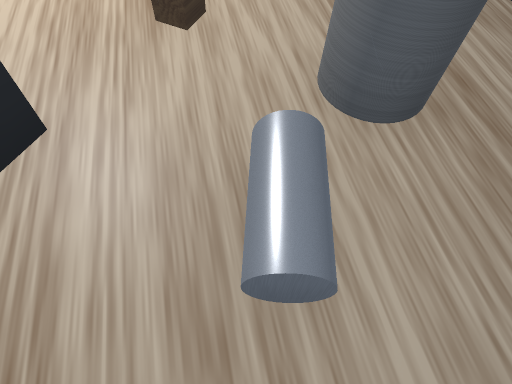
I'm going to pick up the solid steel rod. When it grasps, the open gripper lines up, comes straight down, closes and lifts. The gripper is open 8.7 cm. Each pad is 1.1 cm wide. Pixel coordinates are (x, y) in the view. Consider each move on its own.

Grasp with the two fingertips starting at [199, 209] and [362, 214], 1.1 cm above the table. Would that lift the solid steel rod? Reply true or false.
true

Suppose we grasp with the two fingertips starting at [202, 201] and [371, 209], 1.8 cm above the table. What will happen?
It's held firmly, and lifts cleanly.

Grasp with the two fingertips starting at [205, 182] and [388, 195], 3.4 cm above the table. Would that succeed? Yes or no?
No

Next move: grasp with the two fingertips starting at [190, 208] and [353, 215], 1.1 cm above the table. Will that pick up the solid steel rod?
Yes

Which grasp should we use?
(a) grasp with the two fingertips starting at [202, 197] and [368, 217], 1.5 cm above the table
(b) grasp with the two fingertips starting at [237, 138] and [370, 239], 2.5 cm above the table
(a)
